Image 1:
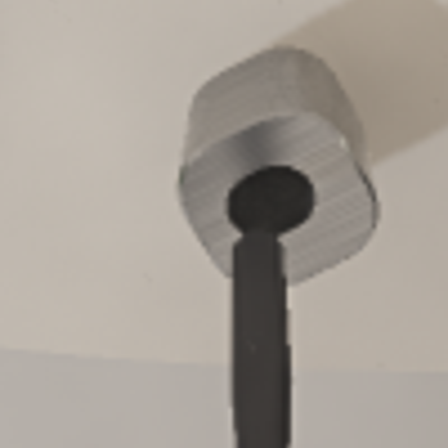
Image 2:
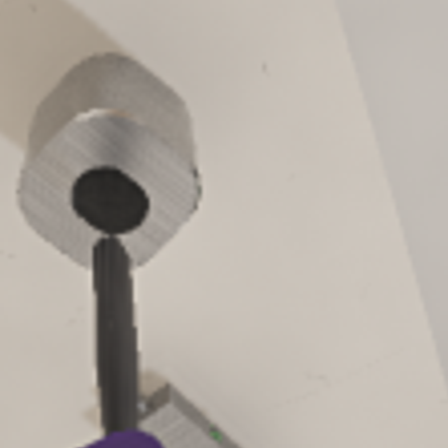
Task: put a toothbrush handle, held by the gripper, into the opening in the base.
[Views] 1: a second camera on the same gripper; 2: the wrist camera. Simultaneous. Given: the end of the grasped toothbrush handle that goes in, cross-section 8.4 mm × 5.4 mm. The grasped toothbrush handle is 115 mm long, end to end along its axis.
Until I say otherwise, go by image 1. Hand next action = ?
Roll the toothbrush handle 23.0 degrees counterclockwise, as seen from its rear end. Then guide it straight in.

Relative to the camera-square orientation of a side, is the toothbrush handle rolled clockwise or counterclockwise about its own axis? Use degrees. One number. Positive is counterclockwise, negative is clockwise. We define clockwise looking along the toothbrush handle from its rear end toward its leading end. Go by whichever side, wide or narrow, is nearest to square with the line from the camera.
4.7
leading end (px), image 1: [257, 239]
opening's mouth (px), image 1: [270, 202]
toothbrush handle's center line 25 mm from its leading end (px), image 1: [259, 314]
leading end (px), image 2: [111, 246]
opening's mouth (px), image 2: [109, 201]
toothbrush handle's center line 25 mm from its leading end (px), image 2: [114, 307]
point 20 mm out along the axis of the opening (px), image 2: [108, 244]
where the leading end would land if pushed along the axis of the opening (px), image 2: [112, 211]
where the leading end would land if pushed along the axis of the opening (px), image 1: [257, 201]

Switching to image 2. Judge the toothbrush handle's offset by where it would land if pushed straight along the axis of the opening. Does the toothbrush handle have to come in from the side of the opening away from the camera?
Yes

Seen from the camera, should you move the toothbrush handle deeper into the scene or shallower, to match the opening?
Shallower
